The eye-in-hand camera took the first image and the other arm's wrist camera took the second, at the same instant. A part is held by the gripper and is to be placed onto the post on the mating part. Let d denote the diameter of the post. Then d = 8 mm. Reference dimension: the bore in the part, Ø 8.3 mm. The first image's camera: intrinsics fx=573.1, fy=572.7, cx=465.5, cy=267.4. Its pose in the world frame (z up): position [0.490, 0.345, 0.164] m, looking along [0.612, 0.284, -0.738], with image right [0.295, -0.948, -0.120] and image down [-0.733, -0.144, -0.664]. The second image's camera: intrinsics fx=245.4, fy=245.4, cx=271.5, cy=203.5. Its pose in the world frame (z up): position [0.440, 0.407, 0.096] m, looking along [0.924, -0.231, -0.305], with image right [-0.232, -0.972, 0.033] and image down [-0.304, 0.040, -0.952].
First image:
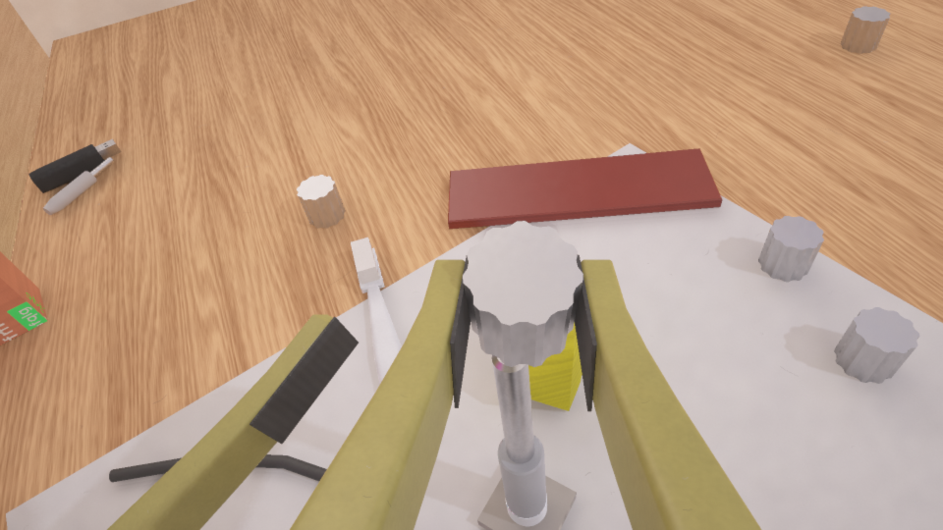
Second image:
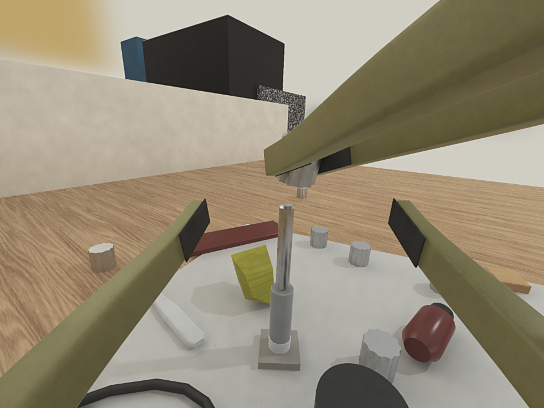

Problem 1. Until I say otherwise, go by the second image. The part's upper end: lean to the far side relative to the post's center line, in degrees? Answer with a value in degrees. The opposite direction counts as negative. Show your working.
If it were straight, the part would be seen about 78° from end-on
It's seen about 69° from end-on
Its upper end leans 78 - 69 = 9° to the near side, so its lower end points to the far side
Final answer: -9
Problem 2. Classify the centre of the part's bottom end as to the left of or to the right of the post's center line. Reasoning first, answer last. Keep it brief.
Lower end at (294, 179), post at (286, 204)
Gap along the axis ≈ 13.4 mm
Pushed straight on, it lands at (293, 204)
Its miss has a component of 6.1 px right
Scale that way ≈ 1.93 px/mm
Offset = 6.1 / 1.93 = 3.2 mm
Final answer: right
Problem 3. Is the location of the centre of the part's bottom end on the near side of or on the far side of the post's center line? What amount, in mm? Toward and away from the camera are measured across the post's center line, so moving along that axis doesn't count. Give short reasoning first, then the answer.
The second image: lower end at (294, 179), post at (286, 204)
The first image: lower end at (521, 319), post at (509, 354)
Let g be the gap along the axis, d the offset away from the second image's camera, and s the offset to the right in the second image
s ≈ 3.2 mm
In the second image it looks 13.2 mm out along the axis: 0.95 g + 0.31 d = 13.2
In the first image it looks 3.3 mm across the axis (right is positive): 0.62 d + 0.78 s = 3.3
Solving: g = 13.5 mm, d = 1.3 mm
Final answer: 1.3 mm to the far side
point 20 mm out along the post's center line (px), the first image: (502, 297)
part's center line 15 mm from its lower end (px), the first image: (522, 285)
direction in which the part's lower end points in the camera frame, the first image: [0.08, 0.48, 0.87]
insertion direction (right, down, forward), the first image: [0.12, 0.66, 0.74]
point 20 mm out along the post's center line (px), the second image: (289, 166)
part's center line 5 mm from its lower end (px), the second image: (296, 169)
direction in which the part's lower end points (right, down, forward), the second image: [-0.18, 0.87, 0.46]
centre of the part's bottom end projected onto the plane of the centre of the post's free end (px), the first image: (524, 356)
